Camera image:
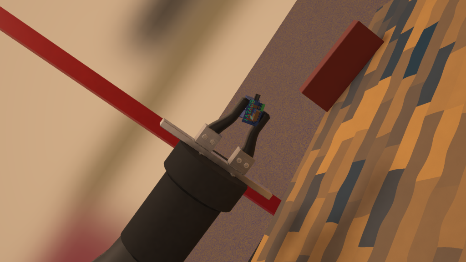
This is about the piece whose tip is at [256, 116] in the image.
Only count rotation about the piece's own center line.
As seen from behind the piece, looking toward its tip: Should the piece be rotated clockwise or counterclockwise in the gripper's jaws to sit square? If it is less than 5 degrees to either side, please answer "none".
Counterclockwise
